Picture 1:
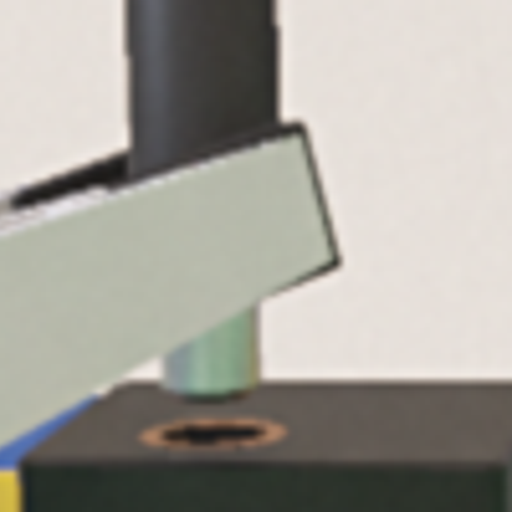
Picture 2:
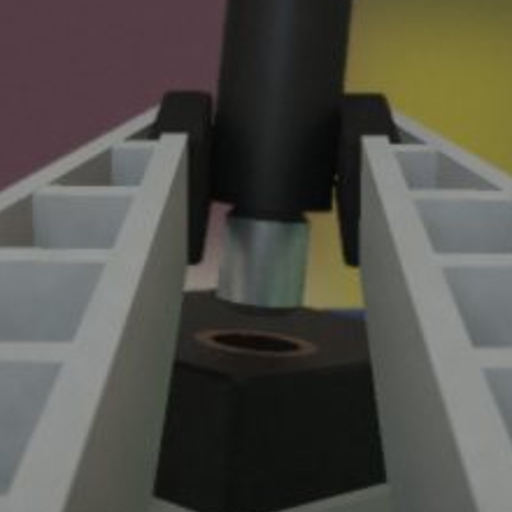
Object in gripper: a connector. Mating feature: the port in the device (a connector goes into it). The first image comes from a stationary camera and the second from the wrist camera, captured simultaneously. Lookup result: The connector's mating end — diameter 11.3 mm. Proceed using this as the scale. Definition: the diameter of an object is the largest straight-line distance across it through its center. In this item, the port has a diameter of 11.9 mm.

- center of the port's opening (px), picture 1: [213, 434]
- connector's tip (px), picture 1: [211, 397]
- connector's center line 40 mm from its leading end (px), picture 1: [201, 14]
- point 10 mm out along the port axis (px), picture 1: [211, 342]
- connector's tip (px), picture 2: [258, 312]
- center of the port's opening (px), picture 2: [256, 342]
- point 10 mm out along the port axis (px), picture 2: [264, 266]
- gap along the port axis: 4.0 mm
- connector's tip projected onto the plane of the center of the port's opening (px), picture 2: [255, 342]
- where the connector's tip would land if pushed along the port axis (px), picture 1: [212, 434]
